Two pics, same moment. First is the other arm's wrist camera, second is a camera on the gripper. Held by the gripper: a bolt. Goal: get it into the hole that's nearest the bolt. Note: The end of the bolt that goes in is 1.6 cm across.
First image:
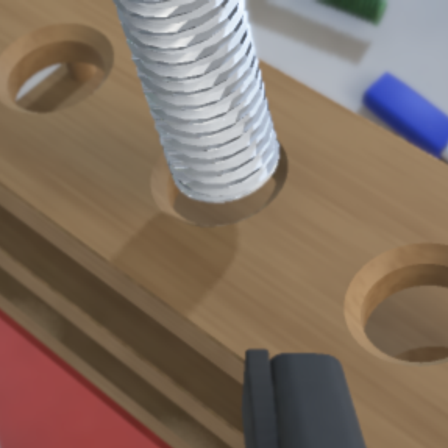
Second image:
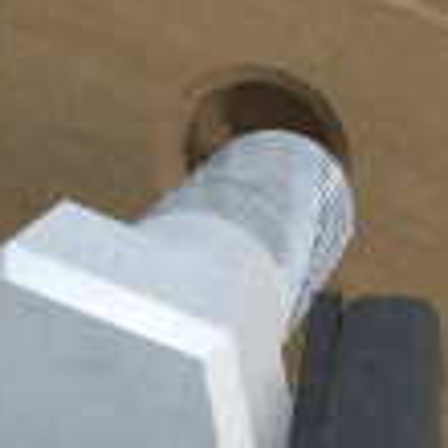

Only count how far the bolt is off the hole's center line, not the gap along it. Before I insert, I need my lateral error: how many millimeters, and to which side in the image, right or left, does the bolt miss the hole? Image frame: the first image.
1.3 mm, right

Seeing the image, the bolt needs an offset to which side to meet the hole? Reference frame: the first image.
The left

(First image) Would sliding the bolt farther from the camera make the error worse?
No

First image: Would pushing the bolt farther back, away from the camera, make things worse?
No

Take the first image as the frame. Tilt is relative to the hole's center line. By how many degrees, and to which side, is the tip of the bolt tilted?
1.5° to the right

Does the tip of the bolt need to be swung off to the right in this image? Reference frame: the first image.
No.
